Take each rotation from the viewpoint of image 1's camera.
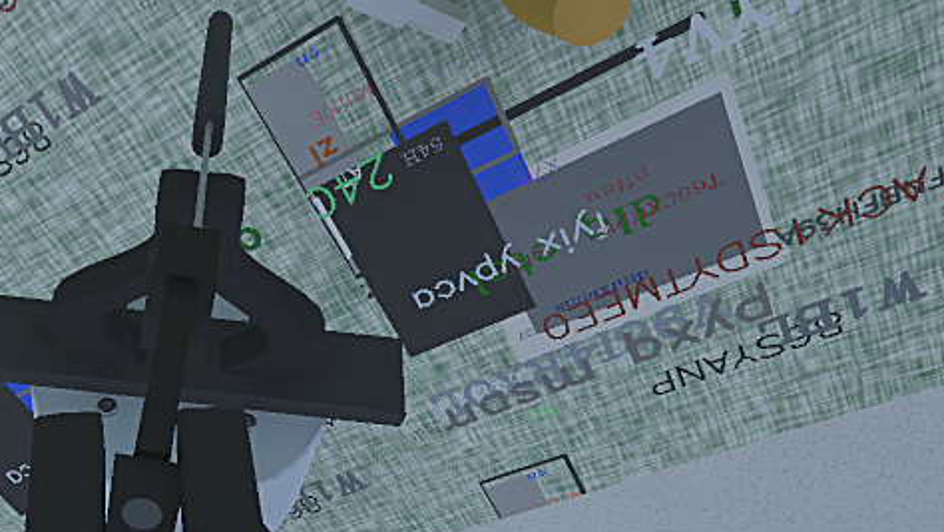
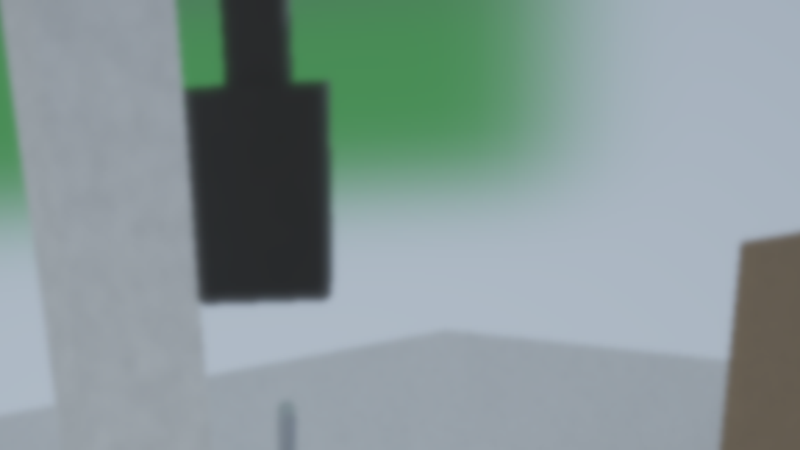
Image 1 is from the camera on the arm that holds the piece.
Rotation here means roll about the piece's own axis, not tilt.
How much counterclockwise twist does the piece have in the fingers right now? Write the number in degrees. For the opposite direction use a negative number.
-8
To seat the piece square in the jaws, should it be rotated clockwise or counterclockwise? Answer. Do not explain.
Counterclockwise
